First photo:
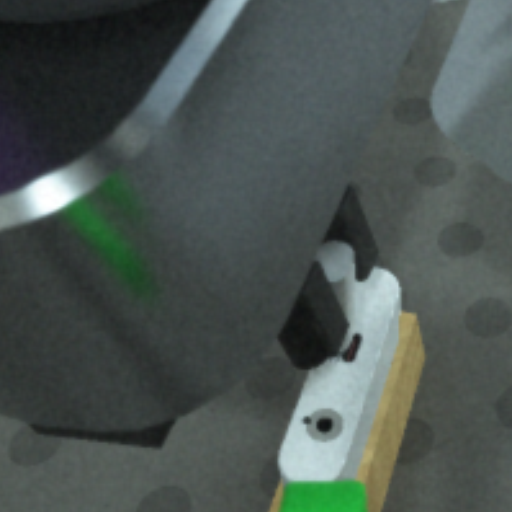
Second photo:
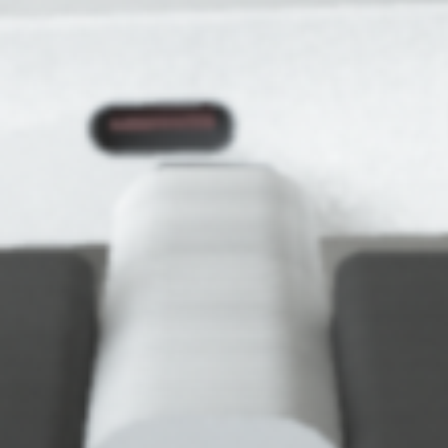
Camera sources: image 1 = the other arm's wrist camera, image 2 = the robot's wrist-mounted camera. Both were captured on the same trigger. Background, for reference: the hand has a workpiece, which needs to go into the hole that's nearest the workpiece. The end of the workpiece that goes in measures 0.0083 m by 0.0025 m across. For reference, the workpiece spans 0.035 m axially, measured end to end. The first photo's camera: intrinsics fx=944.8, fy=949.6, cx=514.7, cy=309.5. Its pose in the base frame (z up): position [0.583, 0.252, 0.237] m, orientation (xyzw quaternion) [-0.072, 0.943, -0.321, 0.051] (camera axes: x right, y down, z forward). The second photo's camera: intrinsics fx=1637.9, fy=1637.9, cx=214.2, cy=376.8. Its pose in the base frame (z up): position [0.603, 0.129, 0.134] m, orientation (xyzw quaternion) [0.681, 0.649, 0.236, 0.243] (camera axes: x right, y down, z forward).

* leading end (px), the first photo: (337, 350)
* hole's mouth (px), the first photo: (351, 347)
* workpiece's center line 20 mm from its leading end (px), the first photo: (334, 302)
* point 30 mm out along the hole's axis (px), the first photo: (347, 273)
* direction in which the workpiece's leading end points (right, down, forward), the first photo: [-0.12, 0.59, 0.80]
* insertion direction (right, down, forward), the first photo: [-0.11, 0.59, 0.80]
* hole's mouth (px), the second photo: (162, 128)
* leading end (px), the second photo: (215, 179)
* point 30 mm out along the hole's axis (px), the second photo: (145, 366)
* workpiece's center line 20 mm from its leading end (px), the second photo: (214, 331)
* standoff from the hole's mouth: 2.7 mm
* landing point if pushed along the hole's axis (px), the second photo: (215, 162)
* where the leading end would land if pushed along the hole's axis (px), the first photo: (338, 356)

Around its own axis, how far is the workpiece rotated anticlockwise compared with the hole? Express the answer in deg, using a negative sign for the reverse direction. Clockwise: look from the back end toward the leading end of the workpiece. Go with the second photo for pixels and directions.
-2

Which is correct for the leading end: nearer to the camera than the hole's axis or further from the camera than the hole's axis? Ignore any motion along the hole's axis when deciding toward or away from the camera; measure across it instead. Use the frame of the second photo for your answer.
further

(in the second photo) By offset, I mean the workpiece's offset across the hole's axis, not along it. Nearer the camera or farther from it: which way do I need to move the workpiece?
Nearer the camera.

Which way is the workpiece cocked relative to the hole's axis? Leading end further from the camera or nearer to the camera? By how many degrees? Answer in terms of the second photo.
1° further

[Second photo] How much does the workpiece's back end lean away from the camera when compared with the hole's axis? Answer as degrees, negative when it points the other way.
-1
